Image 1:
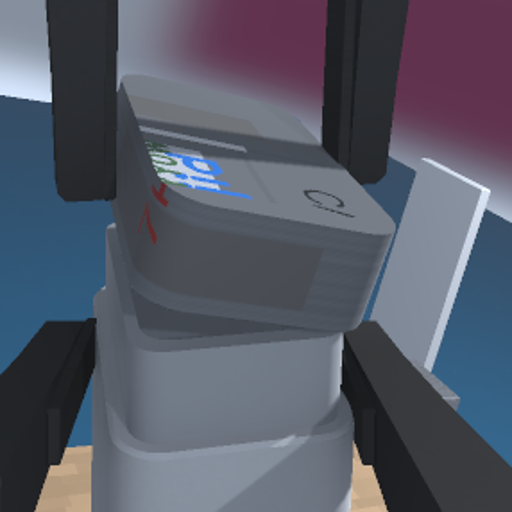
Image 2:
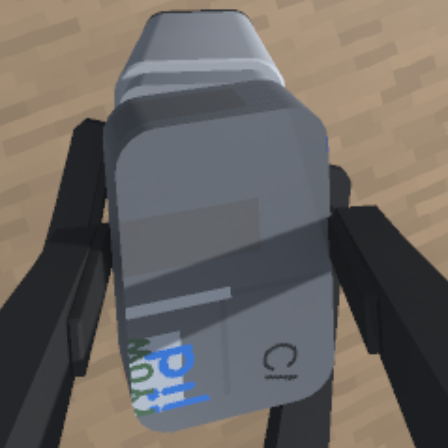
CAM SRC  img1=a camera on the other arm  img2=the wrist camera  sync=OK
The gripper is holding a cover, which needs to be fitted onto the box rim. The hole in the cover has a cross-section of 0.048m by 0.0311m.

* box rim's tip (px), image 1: [208, 269]
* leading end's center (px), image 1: [213, 225]
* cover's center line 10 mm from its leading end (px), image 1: [232, 168]
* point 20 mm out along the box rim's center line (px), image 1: [212, 148]
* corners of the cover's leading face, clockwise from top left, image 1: [96, 143], [263, 175], [375, 338], [132, 307]
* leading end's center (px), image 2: [207, 225]
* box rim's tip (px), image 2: [203, 210]
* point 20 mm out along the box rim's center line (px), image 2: [204, 255]
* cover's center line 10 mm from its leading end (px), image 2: [222, 255]
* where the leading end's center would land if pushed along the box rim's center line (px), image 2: [206, 210]
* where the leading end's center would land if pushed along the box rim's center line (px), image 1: [212, 269]
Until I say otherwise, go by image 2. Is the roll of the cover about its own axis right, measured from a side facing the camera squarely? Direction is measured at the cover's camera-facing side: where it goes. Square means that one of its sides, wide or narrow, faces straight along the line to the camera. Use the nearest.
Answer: yes
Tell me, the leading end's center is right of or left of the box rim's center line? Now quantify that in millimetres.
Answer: right, 0.6 mm
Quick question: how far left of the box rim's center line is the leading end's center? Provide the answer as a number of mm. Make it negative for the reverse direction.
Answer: -0.6
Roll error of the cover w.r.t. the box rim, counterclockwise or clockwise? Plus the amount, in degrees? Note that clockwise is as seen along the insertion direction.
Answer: counterclockwise, 2°
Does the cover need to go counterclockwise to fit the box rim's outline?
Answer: No
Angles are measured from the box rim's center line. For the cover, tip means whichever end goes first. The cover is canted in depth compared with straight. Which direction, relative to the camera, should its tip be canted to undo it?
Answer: Away from the camera
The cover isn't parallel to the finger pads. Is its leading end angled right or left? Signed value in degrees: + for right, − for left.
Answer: -14
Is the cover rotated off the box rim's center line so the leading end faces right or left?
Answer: left
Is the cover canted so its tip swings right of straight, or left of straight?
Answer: Left
